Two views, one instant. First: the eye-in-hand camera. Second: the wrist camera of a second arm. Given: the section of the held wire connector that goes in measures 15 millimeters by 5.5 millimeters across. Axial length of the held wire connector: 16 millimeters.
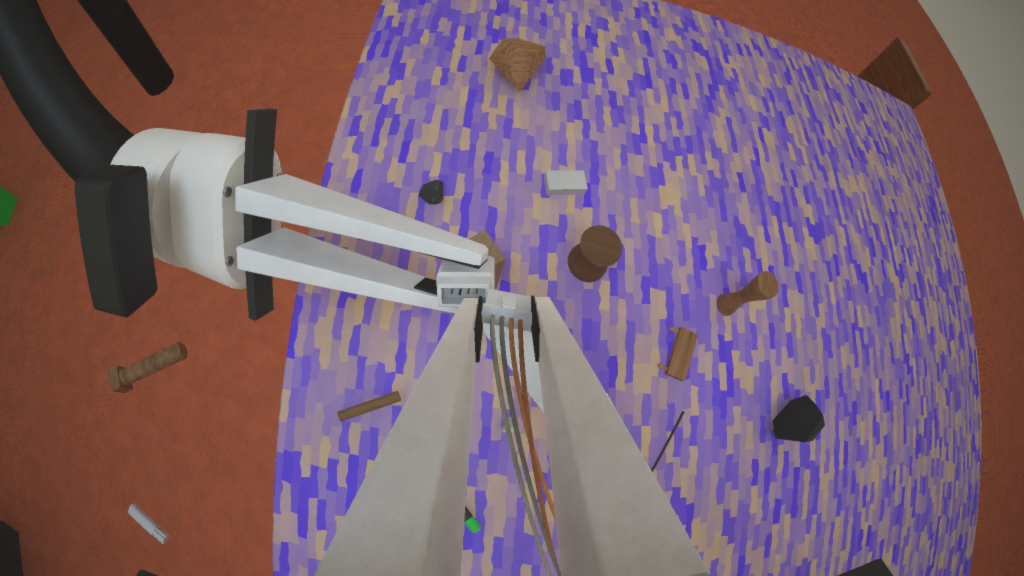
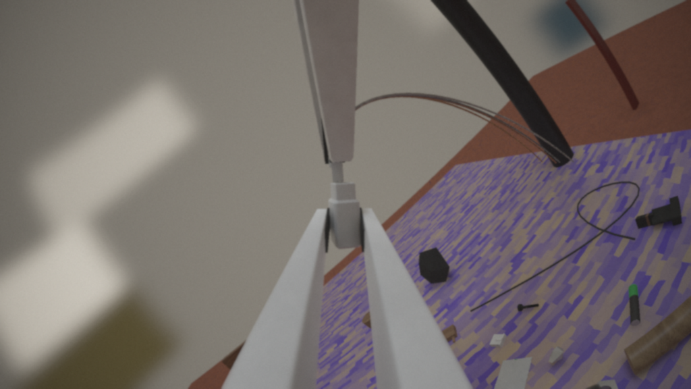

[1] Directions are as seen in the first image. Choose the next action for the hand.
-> Swing the held wire connector's rear end 2.8° to the right, pivoting on its leading end. Roll it 10.1° anticlockwise, as seen from its rear end. Move the held wire connector 0.016 m to the left. Then guide it straight in.
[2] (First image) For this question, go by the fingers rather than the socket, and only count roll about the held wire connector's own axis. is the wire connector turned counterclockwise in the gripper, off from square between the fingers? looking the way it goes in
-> no
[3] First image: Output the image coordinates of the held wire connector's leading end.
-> [508, 299]
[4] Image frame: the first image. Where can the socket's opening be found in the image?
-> [463, 296]
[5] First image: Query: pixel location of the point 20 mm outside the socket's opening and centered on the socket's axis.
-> [458, 320]
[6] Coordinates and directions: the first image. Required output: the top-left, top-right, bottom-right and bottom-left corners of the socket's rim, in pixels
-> [441, 287], [485, 288], [485, 304], [441, 304]
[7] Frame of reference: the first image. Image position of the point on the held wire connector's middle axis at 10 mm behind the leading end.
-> [507, 310]
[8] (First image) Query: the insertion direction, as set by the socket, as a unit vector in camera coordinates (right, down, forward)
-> [-0.02, -0.37, 0.93]
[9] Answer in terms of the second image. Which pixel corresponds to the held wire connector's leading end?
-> [338, 181]
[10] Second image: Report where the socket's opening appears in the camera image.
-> [341, 182]
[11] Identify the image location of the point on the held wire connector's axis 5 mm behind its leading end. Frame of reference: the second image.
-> [337, 171]
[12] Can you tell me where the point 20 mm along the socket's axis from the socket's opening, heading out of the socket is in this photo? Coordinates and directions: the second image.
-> [339, 140]
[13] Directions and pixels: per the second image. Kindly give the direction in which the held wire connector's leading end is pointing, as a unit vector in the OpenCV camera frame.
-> [0.07, 0.99, 0.11]
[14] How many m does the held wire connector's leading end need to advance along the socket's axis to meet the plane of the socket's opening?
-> 0.001 m
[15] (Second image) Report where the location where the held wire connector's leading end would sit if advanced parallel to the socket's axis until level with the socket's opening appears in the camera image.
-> [338, 182]
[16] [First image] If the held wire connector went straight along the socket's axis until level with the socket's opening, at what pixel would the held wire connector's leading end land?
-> [508, 298]
